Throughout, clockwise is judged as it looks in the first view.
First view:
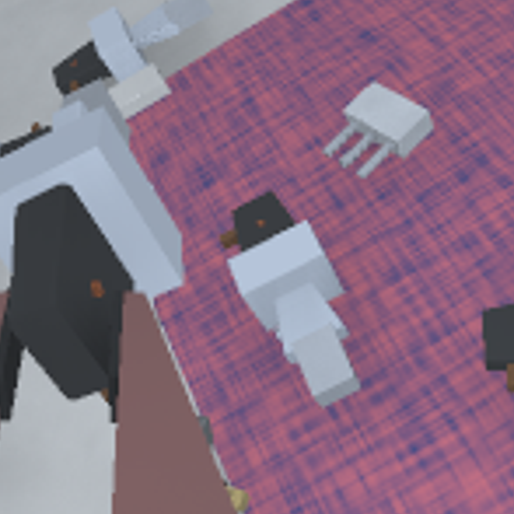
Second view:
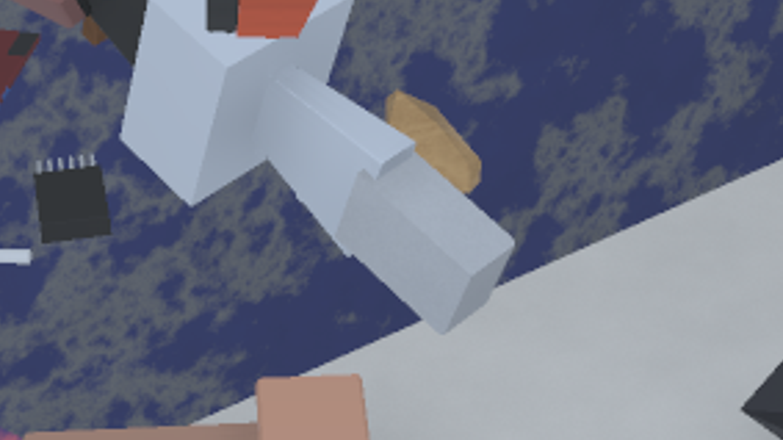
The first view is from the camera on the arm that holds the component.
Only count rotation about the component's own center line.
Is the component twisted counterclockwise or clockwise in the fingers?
Counterclockwise
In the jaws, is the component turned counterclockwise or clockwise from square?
Counterclockwise
